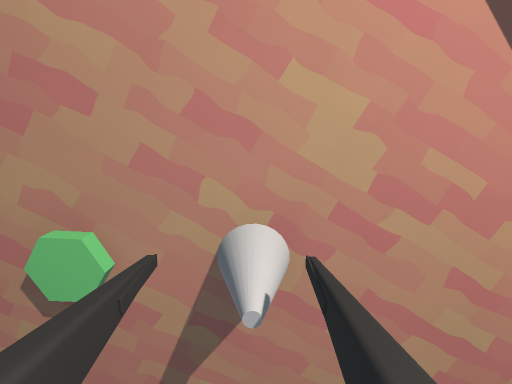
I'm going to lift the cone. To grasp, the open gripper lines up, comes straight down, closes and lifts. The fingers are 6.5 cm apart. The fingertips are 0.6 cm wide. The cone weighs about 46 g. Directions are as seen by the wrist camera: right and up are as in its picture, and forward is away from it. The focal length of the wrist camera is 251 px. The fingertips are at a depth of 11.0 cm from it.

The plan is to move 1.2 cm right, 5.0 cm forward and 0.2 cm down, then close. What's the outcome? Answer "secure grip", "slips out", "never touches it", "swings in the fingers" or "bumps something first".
slips out

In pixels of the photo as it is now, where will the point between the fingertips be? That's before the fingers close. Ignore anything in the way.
(258, 242)

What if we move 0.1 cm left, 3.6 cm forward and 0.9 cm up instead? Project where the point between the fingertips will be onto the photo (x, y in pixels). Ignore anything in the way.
(236, 227)

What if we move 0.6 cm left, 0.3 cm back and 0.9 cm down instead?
(217, 284)

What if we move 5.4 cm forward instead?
(239, 237)

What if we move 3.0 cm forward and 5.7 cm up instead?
(236, 144)

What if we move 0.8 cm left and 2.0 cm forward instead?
(220, 249)

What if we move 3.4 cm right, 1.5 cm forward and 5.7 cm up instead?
(302, 137)

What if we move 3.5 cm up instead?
(231, 181)
